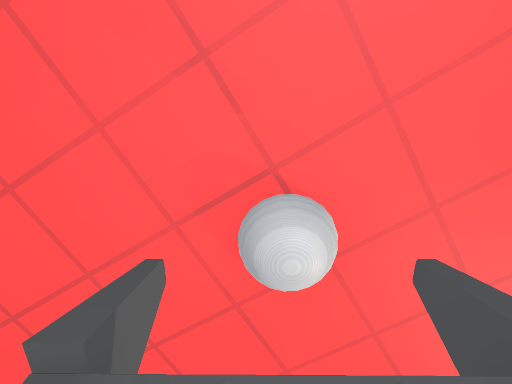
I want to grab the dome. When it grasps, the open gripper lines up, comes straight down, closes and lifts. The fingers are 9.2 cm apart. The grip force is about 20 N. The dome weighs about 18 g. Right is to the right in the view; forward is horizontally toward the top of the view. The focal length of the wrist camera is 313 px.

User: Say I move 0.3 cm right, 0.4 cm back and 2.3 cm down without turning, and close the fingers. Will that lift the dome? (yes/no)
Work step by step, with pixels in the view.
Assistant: Open fingertips: (188, 247) and (396, 247)
Their height above the table: 1.5 cm
Way in: clear.
The fingers overlap it by 0.9 cm from their tips.
They meet a corner or a slope.
That's too steep for friction to hold.
Answer: no
